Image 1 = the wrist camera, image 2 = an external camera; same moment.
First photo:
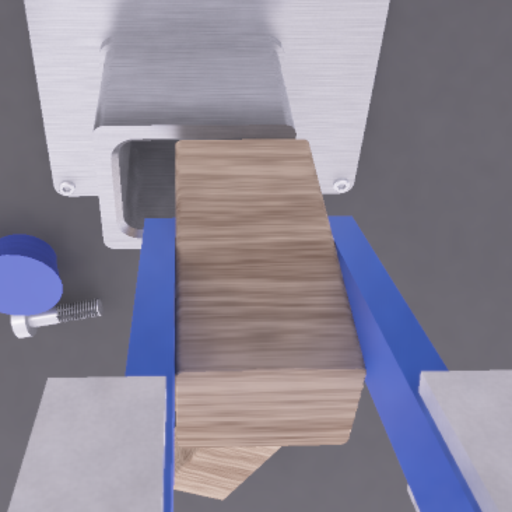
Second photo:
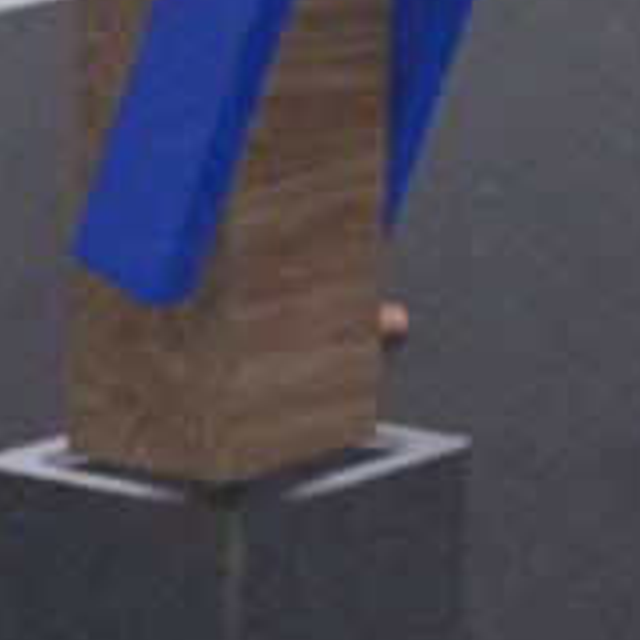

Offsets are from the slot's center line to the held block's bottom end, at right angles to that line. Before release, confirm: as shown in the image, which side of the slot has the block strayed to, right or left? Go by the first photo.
Right
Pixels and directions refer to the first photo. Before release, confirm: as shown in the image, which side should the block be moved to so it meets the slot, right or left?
Left
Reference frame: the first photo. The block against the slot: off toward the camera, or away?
toward the camera
